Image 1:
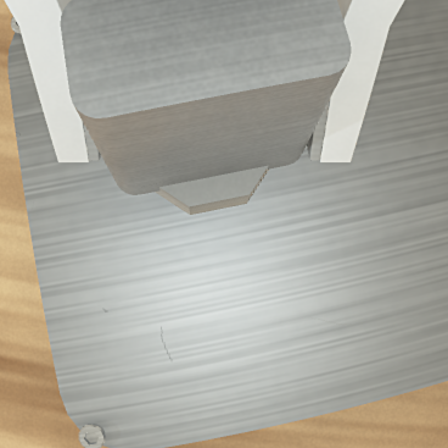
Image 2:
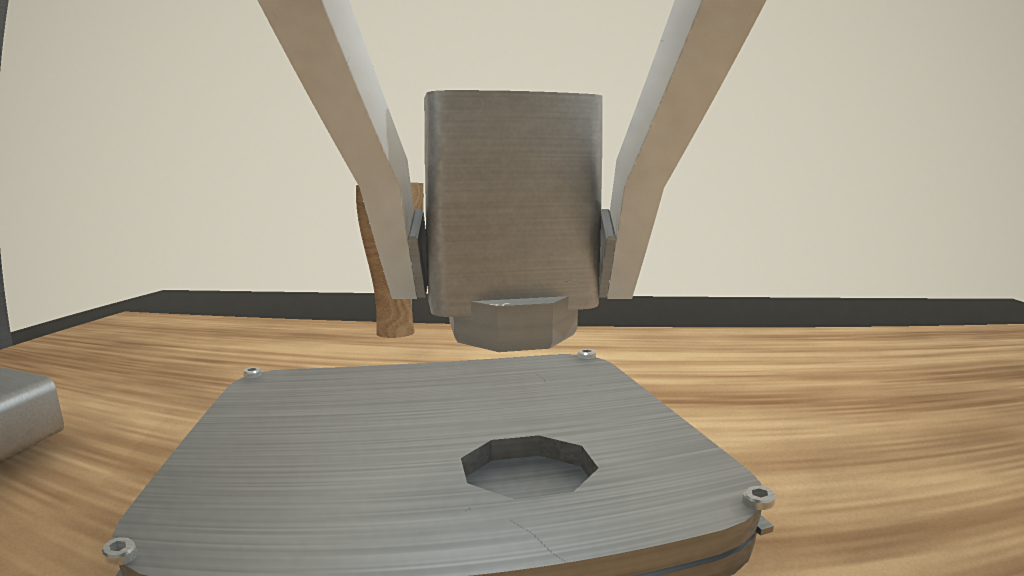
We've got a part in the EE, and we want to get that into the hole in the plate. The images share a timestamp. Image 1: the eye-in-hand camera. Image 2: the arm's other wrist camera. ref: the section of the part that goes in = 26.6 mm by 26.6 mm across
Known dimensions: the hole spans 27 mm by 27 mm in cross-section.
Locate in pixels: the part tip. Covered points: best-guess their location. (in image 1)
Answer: [204, 145]

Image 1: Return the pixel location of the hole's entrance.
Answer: [190, 104]

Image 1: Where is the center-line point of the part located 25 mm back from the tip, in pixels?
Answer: [204, 101]

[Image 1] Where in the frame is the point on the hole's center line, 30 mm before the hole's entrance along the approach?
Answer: [189, 63]

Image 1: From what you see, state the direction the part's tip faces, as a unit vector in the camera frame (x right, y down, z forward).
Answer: [0.00, 0.28, 0.96]

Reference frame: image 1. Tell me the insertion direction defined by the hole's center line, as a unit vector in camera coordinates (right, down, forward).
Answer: [-0.01, 0.20, 0.98]

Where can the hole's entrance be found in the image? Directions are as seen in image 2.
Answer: [528, 463]

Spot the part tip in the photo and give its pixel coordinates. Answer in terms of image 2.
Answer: [511, 331]

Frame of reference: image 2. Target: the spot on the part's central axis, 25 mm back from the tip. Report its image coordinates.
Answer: [511, 218]

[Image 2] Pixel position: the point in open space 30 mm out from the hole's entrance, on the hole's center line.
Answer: [527, 324]

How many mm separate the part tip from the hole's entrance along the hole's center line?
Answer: 25 mm

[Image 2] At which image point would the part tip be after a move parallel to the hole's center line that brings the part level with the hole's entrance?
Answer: [513, 434]

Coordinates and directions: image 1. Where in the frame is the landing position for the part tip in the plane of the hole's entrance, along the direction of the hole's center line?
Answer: [203, 167]

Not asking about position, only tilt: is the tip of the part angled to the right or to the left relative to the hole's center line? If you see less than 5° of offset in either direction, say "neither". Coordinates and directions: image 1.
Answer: neither

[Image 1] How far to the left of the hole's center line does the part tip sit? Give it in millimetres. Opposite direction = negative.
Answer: -3

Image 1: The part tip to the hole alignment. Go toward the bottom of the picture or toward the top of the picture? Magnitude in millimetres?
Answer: Up, 15 mm

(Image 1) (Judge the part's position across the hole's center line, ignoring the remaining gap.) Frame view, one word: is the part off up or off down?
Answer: down

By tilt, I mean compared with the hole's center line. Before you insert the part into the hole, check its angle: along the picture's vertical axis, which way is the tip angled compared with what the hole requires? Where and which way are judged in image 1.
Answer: Down

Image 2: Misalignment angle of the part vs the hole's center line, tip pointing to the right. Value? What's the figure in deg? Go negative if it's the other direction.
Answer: -1

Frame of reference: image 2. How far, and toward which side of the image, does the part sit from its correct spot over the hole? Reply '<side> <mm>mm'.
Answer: left 3mm
